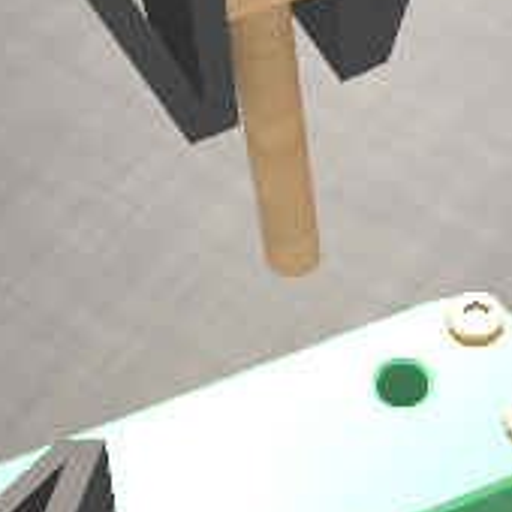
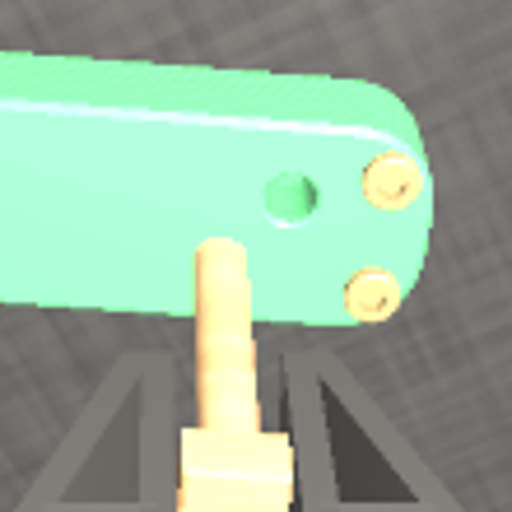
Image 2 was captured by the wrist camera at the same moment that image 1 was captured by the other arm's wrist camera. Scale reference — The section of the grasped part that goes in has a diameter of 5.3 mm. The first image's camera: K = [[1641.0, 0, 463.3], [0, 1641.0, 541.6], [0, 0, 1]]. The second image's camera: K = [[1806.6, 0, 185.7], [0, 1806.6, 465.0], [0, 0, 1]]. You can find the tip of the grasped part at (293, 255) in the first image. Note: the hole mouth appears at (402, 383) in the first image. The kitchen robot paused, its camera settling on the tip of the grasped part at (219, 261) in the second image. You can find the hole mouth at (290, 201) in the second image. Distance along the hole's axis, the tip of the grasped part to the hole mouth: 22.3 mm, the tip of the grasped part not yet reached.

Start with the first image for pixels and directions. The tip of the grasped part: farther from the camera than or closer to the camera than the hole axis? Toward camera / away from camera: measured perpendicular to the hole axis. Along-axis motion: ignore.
farther
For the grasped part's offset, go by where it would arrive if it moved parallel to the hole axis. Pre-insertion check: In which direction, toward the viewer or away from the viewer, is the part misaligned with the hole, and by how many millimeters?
Away from the viewer, 1.3 mm
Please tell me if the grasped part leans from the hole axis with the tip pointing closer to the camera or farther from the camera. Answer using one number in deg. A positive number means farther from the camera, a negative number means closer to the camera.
0
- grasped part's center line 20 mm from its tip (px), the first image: (272, 111)
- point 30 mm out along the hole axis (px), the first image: (392, 204)
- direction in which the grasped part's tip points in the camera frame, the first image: [0.00, 0.47, 0.88]
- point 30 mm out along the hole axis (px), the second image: (308, 346)
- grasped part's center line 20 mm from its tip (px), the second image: (225, 371)
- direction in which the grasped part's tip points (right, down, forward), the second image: [-0.01, -0.59, 0.81]
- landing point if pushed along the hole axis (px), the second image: (214, 160)
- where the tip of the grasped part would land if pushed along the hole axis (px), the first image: (311, 382)
